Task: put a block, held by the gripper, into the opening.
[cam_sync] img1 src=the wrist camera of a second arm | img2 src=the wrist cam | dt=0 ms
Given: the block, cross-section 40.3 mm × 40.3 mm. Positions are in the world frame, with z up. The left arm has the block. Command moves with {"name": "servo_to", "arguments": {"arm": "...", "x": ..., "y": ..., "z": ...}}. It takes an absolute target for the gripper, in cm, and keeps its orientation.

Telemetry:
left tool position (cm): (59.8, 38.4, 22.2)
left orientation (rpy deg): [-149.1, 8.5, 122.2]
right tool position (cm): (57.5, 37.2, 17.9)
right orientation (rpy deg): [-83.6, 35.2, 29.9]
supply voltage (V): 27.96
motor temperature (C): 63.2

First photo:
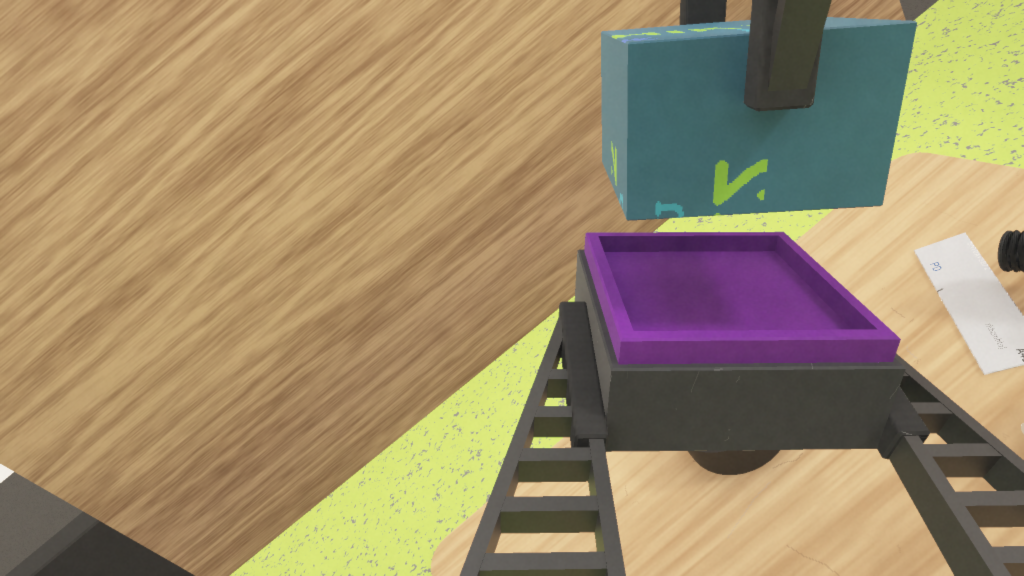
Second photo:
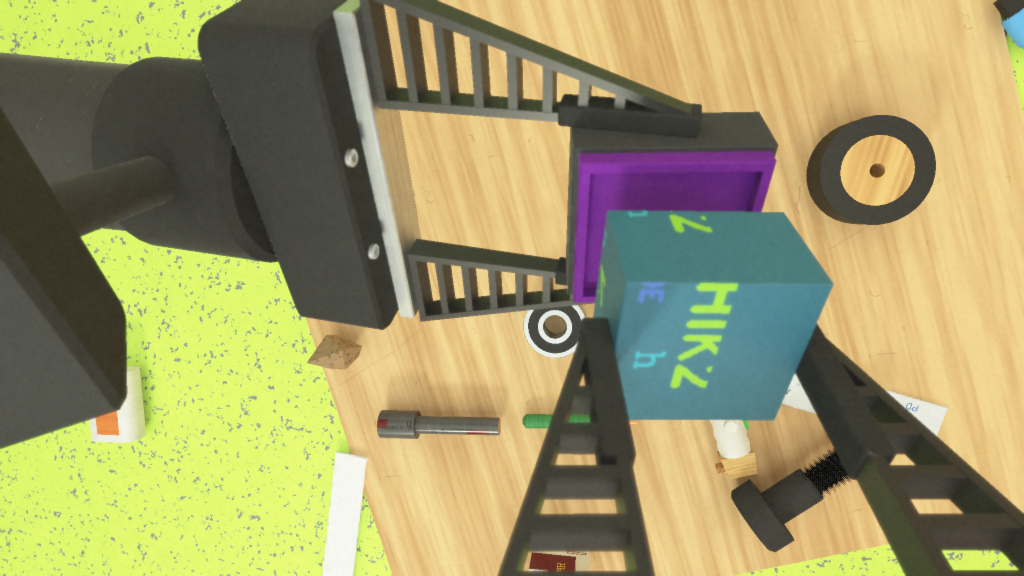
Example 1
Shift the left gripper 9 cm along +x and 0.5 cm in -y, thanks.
{"name": "servo_to", "arguments": {"arm": "left", "x": 68.8, "y": 37.9, "z": 22.2}}
